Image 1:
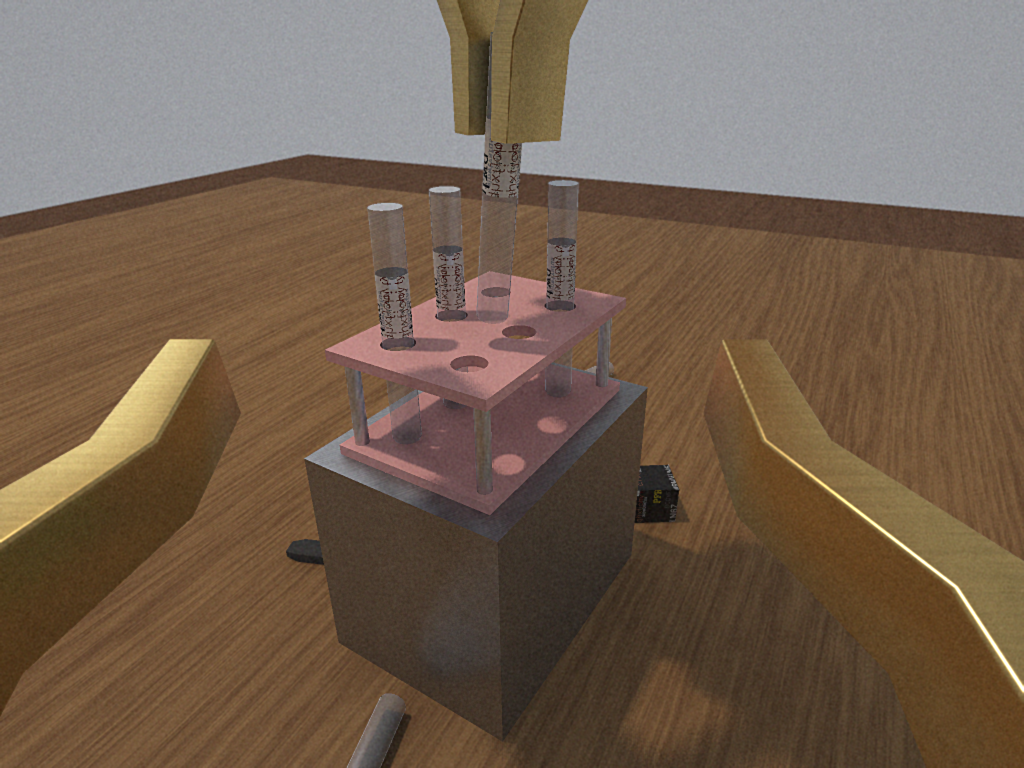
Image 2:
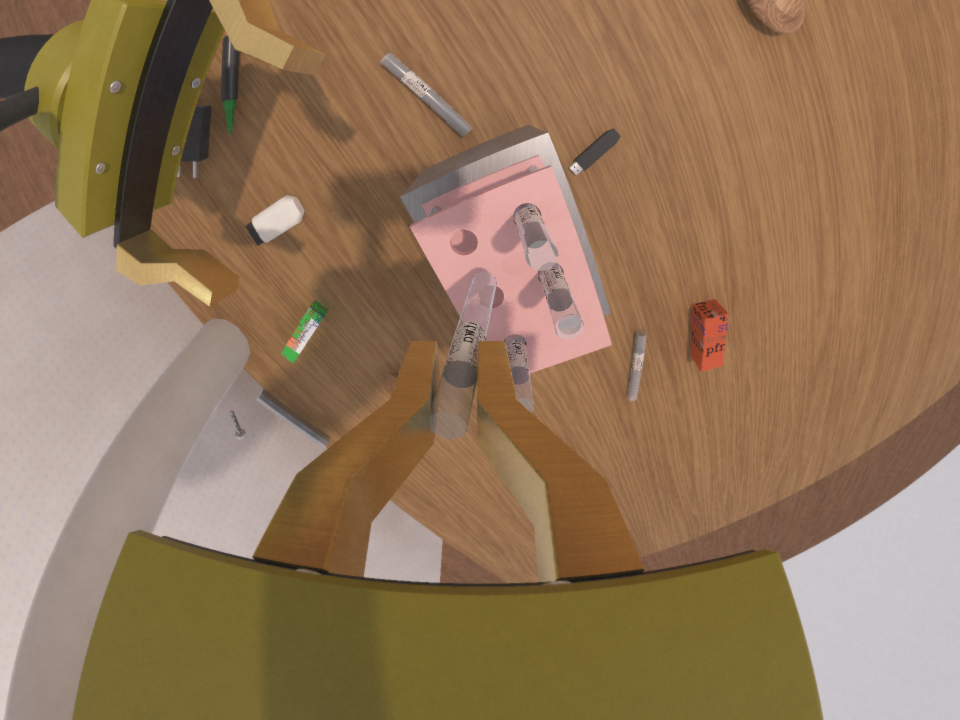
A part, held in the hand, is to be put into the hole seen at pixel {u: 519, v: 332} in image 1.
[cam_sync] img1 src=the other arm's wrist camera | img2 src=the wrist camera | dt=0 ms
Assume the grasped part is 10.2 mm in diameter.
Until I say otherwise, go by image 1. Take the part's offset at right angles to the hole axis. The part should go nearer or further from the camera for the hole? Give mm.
Further, 9.0 mm.
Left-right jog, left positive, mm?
-8.7 mm
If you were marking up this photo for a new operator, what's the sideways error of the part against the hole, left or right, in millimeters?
Left, 8.7 mm
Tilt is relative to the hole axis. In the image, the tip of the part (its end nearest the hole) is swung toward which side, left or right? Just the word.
left
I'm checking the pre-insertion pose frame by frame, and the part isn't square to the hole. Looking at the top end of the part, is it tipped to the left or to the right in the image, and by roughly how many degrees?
To the right, about 4.7°
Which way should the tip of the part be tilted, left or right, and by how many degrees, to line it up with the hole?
Right, 4.7 degrees
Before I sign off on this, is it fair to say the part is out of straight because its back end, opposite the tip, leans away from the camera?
No
